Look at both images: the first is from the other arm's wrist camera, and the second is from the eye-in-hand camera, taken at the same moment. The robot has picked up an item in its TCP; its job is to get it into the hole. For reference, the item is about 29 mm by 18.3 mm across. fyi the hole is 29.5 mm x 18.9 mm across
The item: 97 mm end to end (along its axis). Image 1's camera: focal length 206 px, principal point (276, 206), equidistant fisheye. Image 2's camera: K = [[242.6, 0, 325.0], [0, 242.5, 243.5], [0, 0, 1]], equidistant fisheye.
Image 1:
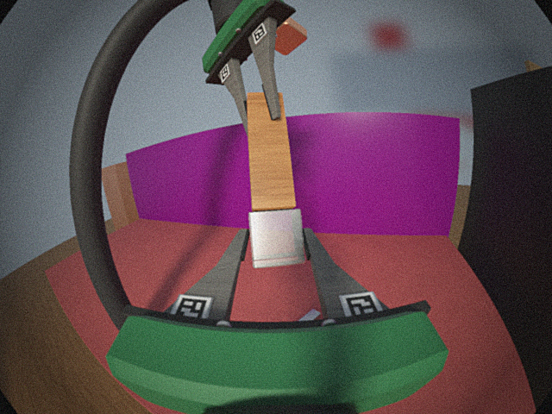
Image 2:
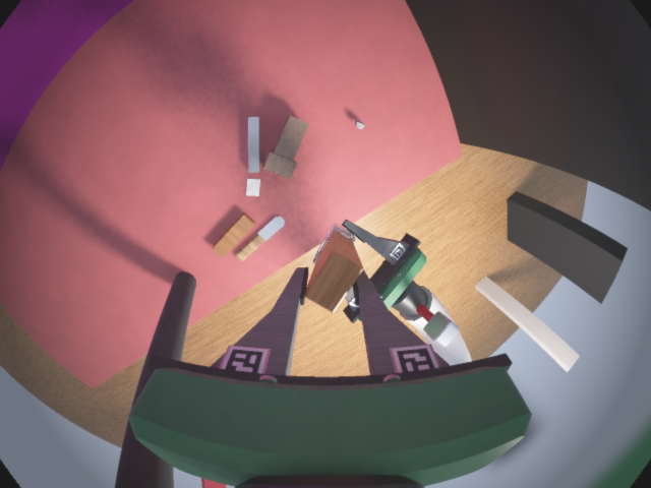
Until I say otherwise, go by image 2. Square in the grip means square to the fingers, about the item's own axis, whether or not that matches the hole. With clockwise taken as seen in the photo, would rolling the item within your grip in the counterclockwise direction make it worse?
No
